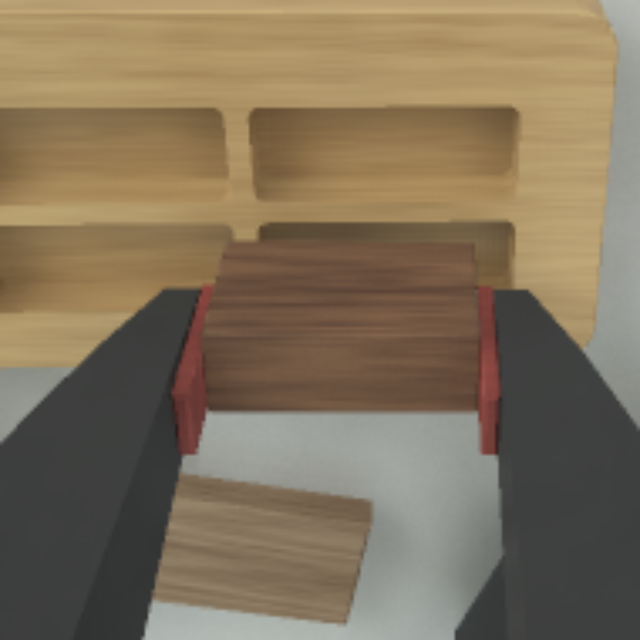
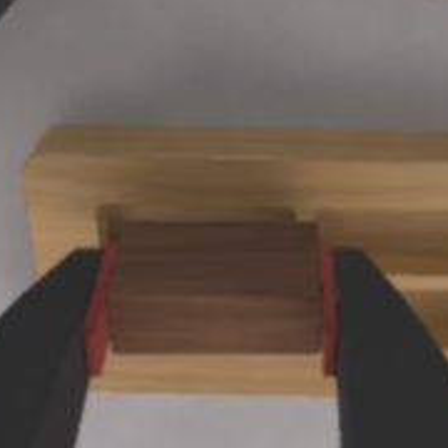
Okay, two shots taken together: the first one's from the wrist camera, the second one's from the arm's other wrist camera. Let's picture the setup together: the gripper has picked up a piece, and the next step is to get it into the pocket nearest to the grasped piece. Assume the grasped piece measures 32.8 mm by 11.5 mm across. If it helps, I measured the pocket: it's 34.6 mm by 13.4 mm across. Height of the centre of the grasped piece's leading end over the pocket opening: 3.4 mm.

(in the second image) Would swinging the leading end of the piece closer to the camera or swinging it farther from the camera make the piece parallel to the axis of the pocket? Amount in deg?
0.7° closer
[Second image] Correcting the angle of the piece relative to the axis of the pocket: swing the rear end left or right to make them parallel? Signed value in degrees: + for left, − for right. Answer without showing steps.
1.7
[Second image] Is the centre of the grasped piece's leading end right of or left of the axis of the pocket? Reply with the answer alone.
right
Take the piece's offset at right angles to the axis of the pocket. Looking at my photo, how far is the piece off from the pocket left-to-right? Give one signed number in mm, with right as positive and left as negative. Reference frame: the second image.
+4.7 mm
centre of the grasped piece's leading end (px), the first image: (351, 278)
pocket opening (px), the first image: (387, 265)
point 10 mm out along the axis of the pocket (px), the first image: (387, 303)
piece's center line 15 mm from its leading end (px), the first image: (345, 340)
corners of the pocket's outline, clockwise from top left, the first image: (256, 223), (516, 220), (512, 306), (263, 309)
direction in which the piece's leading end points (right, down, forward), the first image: [-0.03, -0.54, 0.84]
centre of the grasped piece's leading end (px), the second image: (222, 249)
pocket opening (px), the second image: (196, 239)
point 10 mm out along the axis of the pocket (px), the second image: (190, 269)
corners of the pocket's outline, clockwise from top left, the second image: (94, 203), (295, 207), (295, 273), (101, 269)
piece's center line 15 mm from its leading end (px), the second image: (217, 298)
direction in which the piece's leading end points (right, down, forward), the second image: [-0.03, -0.54, 0.84]
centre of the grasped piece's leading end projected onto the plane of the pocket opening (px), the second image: (224, 239)
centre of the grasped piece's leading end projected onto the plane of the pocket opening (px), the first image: (352, 266)
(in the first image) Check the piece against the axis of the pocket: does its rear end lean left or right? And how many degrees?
1.8° left
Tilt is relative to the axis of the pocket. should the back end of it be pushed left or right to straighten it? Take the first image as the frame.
right
